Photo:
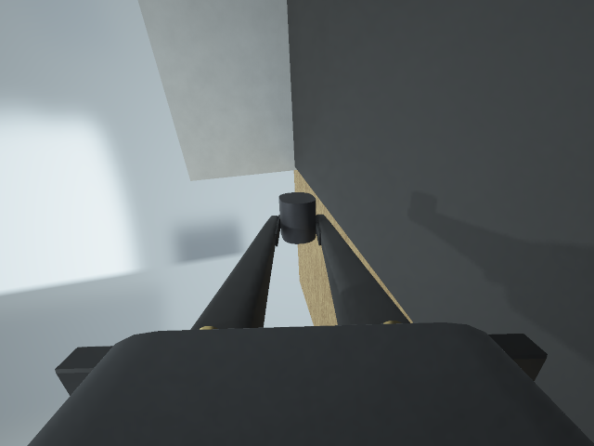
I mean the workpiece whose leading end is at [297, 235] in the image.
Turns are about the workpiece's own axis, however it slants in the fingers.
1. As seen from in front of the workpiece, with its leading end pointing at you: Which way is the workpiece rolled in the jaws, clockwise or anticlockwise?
clockwise
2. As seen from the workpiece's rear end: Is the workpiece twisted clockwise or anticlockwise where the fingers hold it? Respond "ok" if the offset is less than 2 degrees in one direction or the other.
anticlockwise
